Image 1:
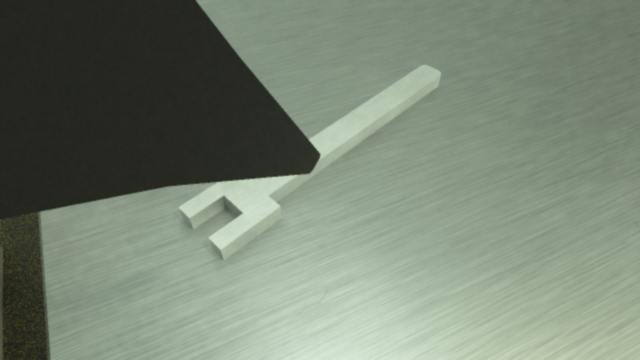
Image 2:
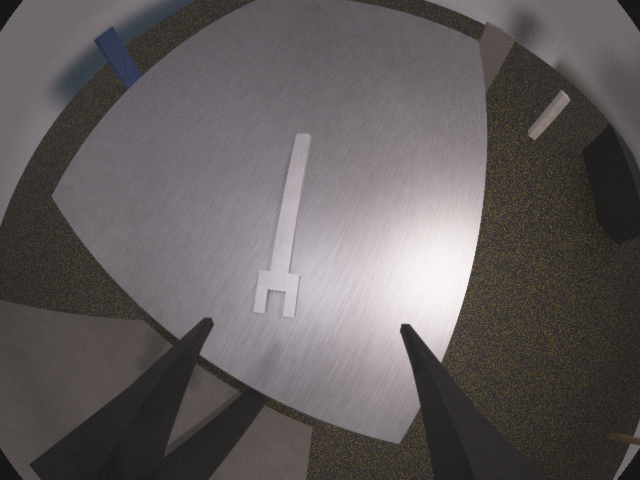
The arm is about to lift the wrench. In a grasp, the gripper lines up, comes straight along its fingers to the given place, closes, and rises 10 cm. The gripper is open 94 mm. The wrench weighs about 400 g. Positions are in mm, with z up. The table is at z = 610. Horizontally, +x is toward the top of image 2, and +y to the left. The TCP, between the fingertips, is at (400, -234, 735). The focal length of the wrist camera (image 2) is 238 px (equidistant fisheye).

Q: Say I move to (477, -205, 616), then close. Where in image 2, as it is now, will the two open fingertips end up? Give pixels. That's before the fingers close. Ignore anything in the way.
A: (244, 245) and (332, 246)

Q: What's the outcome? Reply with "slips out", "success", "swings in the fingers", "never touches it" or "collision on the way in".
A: success

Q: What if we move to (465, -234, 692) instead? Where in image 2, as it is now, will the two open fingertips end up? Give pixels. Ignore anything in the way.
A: (246, 230) and (376, 231)

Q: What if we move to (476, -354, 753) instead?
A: (440, 171) and (545, 188)

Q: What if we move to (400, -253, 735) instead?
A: (248, 324) and (435, 323)

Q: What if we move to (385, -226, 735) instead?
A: (200, 346) and (385, 357)

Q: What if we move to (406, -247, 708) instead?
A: (253, 313) and (407, 314)

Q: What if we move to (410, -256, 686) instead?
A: (274, 307) and (408, 307)

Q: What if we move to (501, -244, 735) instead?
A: (250, 153) and (399, 154)

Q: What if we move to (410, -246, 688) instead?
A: (259, 307) and (395, 308)
